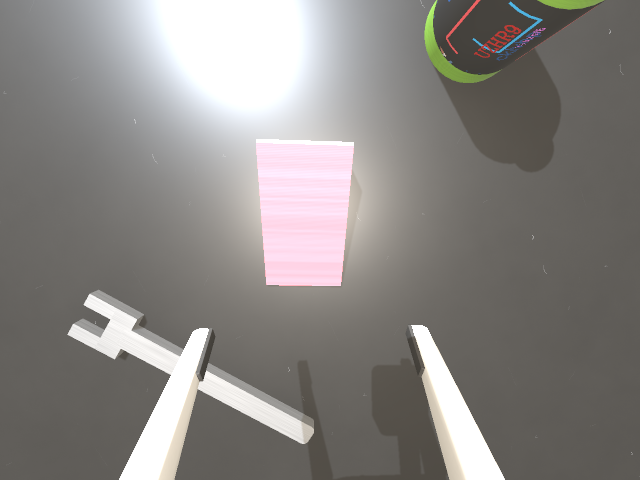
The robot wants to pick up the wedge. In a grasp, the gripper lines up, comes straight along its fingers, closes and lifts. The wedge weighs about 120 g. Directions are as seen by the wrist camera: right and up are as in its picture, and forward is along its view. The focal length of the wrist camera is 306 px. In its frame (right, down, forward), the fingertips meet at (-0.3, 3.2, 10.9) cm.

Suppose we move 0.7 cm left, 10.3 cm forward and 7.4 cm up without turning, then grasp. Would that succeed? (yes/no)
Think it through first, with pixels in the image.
Open fingertips: (255, 178) and (354, 178)
Their height above the table: 0.9 cm
Way in: clear.
The fingers overlap it by 2.7 cm from their tips.
Width at the pads: 5.5 cm
Once gripped, the pads press on it head-on.
Weight: about 120 g
Center of mass: (305, 201)
The pads can hold that.
Answer: yes
